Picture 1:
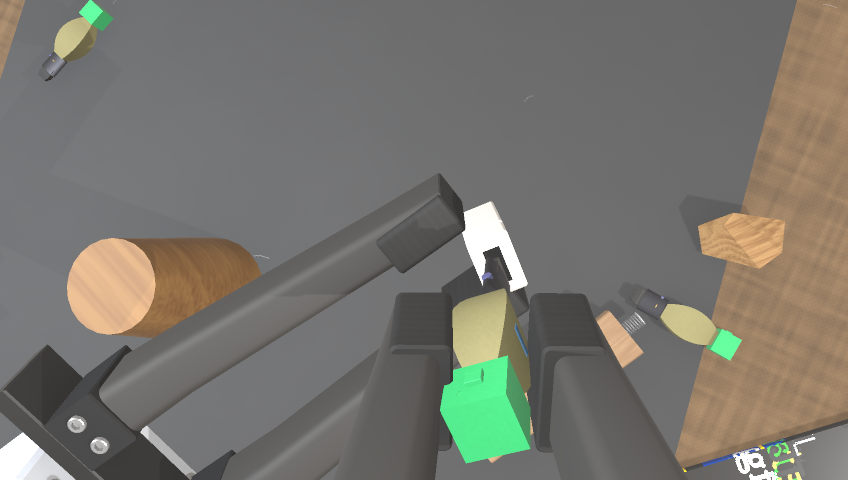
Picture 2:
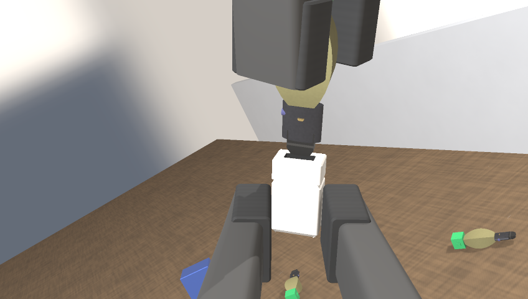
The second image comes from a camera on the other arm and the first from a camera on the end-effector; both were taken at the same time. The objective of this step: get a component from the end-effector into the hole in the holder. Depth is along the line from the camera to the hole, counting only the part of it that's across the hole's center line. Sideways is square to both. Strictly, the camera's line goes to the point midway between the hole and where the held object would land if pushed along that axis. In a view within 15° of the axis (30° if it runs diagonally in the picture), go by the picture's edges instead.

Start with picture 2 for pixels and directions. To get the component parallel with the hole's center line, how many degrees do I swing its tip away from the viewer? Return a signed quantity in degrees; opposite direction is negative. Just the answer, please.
-12
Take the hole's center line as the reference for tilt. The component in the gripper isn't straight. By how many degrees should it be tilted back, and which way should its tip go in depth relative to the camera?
12°, tip toward the camera
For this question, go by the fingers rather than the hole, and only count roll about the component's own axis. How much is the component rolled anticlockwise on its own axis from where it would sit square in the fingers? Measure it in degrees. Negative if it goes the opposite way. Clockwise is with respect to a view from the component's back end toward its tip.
22
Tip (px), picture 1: (498, 268)
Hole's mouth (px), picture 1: (497, 266)
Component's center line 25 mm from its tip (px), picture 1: (493, 330)
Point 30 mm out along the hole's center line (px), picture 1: (521, 325)
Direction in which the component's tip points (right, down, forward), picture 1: [0.13, -0.43, 0.89]
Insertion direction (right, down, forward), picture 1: [-0.04, -0.33, 0.94]
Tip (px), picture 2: (300, 153)
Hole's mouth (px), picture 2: (299, 156)
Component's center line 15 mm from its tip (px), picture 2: (302, 107)
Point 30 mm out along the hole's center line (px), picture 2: (304, 53)
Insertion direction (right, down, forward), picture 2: [-0.01, 0.94, 0.34]
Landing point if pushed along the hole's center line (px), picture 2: (300, 156)
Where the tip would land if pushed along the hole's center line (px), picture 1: (498, 266)
